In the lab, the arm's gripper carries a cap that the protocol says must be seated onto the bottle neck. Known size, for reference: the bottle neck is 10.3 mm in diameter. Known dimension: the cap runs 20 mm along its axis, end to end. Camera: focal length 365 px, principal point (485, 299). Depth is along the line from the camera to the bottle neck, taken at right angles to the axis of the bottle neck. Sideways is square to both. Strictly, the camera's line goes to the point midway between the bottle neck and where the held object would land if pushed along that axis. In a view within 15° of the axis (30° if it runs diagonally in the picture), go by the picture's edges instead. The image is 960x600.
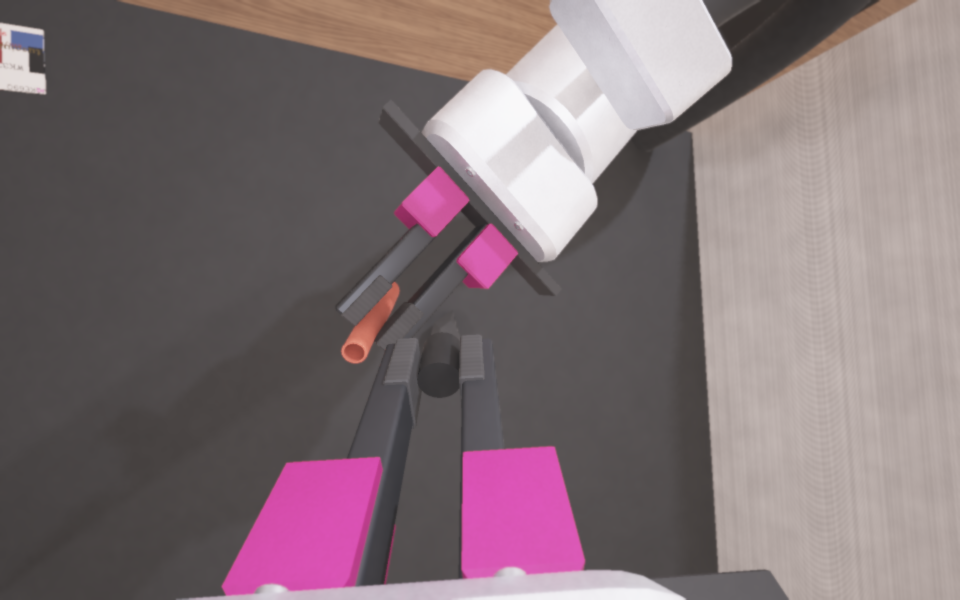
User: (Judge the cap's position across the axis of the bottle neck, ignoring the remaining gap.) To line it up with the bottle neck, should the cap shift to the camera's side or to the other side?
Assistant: the other side

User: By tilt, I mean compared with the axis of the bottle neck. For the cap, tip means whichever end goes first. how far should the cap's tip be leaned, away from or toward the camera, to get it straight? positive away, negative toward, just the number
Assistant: +4.3°

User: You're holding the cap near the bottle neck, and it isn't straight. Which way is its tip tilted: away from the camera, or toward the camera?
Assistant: toward

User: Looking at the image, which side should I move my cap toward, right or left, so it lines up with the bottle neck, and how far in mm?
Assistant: Left, 33.3 mm

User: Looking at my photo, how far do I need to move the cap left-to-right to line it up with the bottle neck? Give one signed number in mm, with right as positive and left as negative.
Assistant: -33.3 mm
